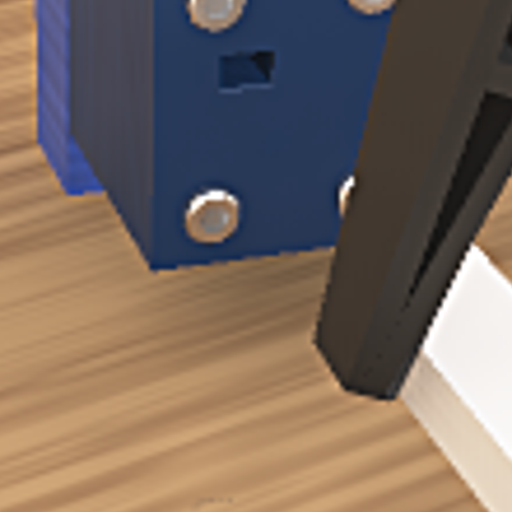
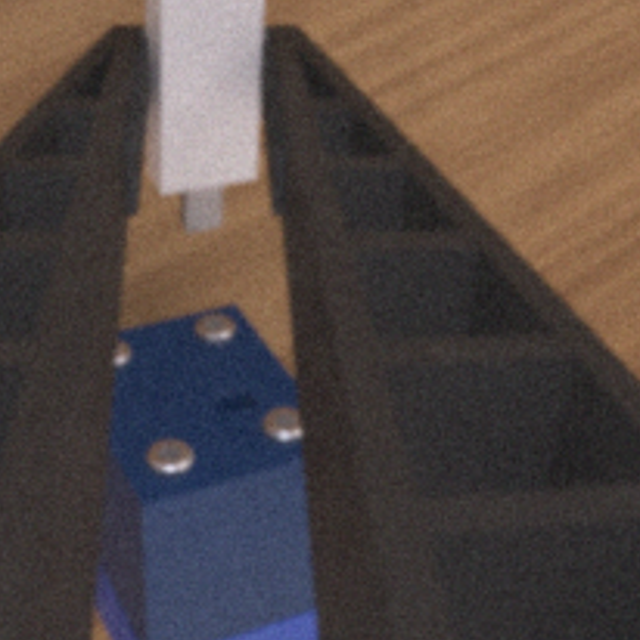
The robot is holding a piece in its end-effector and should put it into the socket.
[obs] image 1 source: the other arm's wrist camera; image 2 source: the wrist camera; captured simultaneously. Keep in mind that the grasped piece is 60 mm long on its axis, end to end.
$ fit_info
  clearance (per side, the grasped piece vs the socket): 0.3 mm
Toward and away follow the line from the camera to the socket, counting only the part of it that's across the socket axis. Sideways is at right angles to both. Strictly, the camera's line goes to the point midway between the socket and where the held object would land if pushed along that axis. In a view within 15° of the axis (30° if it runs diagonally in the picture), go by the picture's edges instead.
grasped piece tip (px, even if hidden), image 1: [368, 236]
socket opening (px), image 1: [246, 71]
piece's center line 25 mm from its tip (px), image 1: [491, 380]
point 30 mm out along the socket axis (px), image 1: [362, 220]
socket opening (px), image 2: [234, 401]
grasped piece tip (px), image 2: [200, 224]
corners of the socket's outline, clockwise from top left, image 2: [211, 398], [246, 388], [257, 403], [221, 413]
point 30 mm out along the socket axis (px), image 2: [240, 198]
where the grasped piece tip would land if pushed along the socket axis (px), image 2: [199, 384]
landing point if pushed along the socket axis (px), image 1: [274, 114]
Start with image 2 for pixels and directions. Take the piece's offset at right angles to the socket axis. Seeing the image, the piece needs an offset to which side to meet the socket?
The right
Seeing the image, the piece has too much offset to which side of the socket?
The left
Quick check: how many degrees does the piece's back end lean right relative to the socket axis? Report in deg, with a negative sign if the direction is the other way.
1
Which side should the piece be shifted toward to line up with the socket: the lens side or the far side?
the lens side
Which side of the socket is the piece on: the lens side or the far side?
the far side
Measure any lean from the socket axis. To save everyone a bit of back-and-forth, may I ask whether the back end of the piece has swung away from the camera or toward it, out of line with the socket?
Toward
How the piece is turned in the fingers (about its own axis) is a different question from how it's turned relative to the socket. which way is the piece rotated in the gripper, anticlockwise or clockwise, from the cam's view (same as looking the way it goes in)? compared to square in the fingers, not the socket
anticlockwise
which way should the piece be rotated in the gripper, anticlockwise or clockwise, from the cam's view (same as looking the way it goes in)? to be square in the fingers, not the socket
clockwise
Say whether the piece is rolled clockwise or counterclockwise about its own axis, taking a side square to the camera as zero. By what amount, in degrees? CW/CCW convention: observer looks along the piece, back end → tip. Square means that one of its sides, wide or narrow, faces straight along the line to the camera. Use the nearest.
Unclear from this view: probably between 9° counterclockwise and 43° counterclockwise. A closer look or another angle would help.
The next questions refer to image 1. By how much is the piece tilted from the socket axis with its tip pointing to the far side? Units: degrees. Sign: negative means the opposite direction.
2
